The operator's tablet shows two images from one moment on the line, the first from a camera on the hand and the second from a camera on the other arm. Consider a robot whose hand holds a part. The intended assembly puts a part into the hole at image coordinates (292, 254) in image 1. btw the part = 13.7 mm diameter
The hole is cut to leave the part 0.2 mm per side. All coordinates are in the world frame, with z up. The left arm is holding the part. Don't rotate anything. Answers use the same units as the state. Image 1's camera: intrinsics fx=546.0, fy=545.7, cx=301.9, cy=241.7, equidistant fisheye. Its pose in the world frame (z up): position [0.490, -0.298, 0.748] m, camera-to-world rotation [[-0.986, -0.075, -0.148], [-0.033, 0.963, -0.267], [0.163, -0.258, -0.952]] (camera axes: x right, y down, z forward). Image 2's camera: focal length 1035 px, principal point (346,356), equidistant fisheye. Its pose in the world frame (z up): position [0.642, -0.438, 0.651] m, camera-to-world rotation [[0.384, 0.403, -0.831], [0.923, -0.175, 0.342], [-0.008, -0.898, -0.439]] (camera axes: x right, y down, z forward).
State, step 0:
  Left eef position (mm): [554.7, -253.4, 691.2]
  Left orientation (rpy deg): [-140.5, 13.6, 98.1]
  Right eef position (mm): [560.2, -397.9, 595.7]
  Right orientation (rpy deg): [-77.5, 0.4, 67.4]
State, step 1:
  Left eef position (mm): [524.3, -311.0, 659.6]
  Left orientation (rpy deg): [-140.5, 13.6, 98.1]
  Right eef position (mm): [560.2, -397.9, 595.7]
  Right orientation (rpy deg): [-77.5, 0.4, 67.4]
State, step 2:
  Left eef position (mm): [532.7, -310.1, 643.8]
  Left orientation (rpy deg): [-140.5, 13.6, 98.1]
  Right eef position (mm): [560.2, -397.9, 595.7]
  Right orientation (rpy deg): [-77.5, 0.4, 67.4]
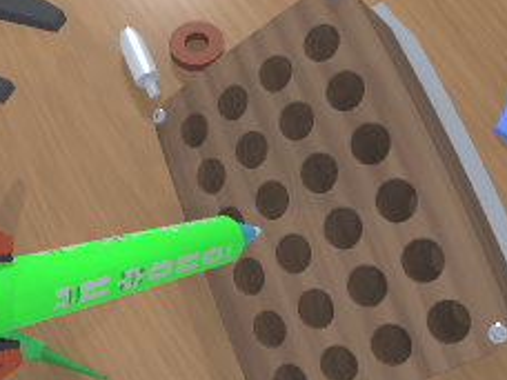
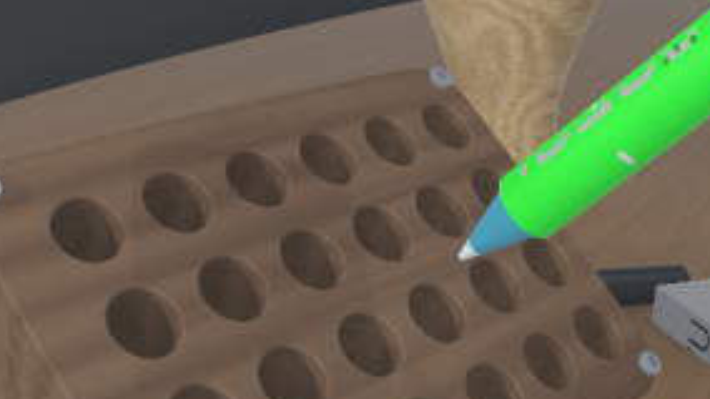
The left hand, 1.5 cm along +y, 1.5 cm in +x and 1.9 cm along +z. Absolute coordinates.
[547.7, -295.1, 662.8]
